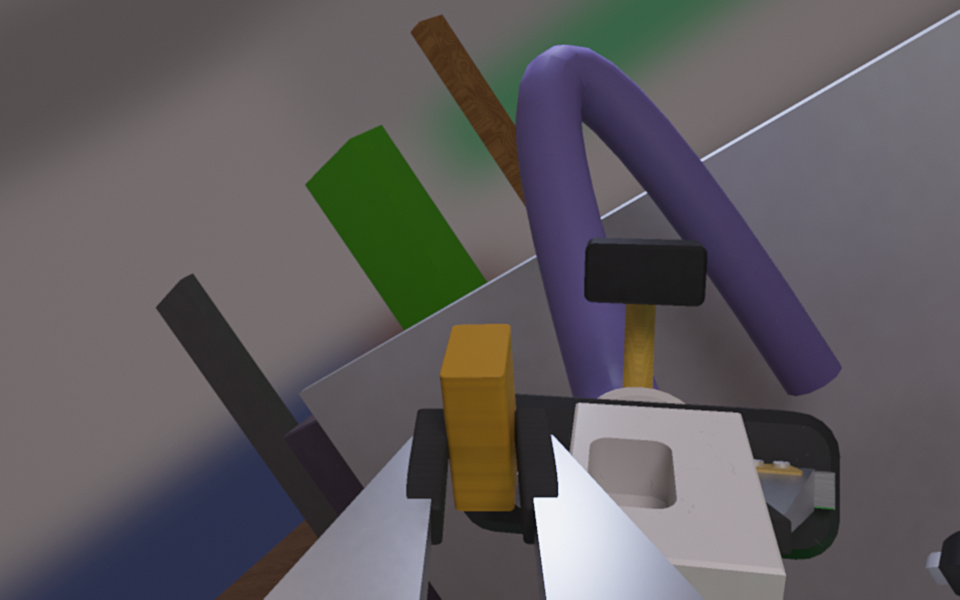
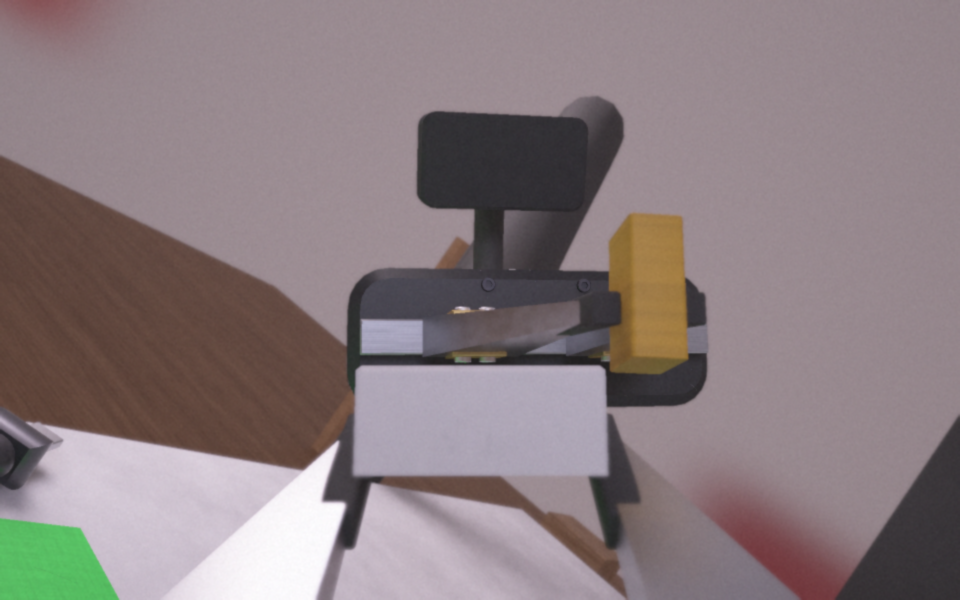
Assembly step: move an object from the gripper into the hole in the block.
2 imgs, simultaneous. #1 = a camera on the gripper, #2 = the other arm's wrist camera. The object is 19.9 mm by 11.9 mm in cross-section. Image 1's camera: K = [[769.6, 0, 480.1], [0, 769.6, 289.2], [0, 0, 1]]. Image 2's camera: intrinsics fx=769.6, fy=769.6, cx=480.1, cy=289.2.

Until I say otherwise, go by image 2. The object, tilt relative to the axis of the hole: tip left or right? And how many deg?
left, 1 deg
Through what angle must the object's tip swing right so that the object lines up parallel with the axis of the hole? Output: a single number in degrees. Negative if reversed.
1
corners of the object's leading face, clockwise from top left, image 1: (465,449), (519,449), (514,511), (454,511)
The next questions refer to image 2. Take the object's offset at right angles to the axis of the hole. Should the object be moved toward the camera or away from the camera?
toward the camera
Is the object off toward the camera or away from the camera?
away from the camera
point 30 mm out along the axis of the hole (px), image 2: (512,229)
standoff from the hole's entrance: 3 mm
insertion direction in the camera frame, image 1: [0.02, 0.94, 0.34]
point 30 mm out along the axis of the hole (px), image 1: (636,343)
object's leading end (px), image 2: (647,365)
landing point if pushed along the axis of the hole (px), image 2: (647,378)
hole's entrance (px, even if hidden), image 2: (513,375)
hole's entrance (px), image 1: (630,470)
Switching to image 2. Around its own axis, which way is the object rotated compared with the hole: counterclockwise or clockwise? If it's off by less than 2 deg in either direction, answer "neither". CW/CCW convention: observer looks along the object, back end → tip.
counterclockwise
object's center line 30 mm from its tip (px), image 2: (643,234)
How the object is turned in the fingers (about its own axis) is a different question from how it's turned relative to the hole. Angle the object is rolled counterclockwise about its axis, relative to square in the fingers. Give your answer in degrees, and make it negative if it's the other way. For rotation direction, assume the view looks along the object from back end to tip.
-5
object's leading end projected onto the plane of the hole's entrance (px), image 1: (488,489)
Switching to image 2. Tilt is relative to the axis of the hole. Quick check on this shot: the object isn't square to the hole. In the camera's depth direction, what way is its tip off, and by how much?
Toward the camera, 6°
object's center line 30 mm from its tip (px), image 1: (477,354)
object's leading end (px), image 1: (488,478)
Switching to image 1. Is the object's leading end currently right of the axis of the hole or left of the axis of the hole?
left
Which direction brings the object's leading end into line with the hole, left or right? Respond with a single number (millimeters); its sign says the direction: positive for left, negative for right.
-30
